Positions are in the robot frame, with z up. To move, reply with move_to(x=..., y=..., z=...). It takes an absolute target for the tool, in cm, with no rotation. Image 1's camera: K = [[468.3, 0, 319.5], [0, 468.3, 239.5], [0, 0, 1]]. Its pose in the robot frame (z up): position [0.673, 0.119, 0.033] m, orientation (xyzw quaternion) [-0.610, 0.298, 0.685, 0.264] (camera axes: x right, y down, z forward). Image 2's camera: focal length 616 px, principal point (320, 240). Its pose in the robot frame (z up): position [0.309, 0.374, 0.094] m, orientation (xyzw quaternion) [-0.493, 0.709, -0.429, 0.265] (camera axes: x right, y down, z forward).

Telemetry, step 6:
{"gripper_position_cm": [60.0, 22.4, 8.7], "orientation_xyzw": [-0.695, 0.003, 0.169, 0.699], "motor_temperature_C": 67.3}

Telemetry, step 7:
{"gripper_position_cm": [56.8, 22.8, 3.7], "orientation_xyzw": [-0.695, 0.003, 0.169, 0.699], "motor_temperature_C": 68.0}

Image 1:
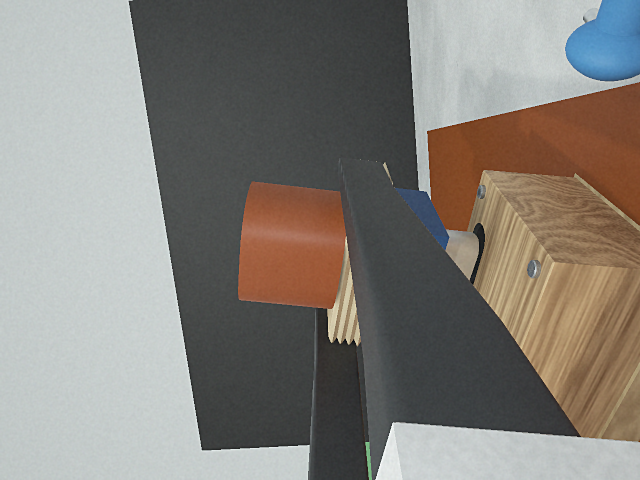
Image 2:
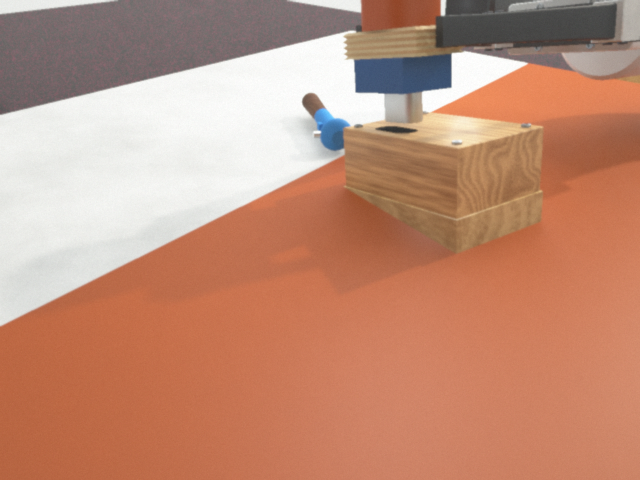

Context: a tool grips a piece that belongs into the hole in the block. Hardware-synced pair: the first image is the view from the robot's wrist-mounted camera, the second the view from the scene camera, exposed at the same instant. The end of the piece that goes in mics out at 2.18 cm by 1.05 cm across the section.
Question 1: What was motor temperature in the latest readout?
68.0 C
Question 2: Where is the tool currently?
[56.8, 22.8, 3.7]
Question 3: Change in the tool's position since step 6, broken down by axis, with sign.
[-3.2, 0.4, -5.0]
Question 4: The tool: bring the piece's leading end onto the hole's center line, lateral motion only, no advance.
move_to(x=56.7, y=23.3, z=3.7)
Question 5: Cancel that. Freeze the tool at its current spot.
move_to(x=56.8, y=22.8, z=3.7)
